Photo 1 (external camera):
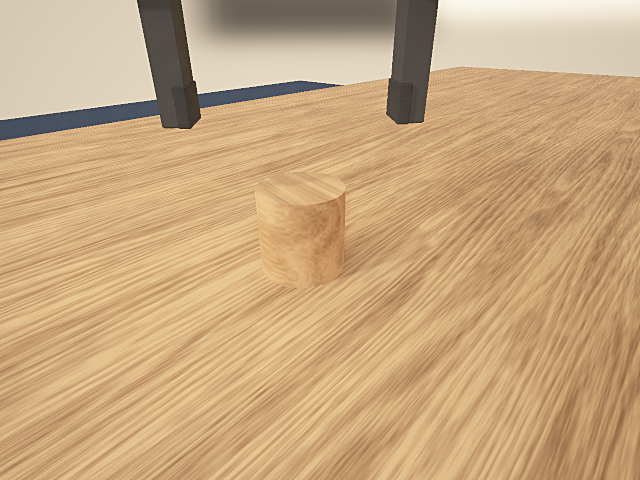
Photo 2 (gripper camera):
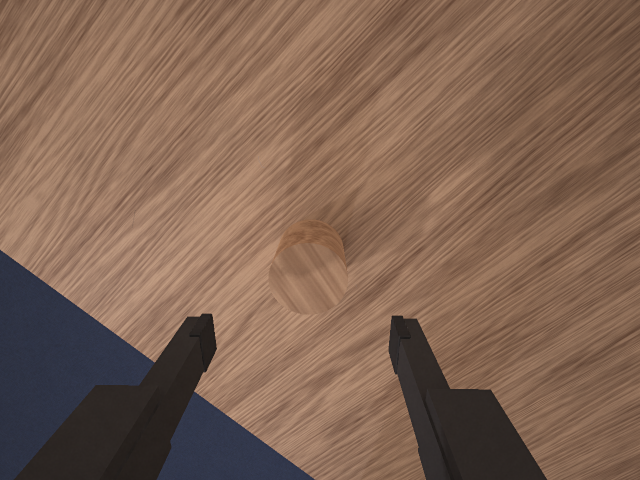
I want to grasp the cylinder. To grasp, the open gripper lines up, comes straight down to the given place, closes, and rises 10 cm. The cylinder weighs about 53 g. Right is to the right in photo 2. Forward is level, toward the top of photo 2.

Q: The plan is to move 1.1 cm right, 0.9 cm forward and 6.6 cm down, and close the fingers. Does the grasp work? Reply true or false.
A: true

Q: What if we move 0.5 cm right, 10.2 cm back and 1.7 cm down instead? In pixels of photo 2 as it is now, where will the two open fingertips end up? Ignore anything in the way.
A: [246, 445] and [380, 447]

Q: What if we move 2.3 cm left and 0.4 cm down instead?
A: [173, 326] and [343, 328]

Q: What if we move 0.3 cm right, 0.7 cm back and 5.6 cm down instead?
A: [246, 290] and [377, 291]

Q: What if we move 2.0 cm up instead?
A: [201, 358] and [398, 361]
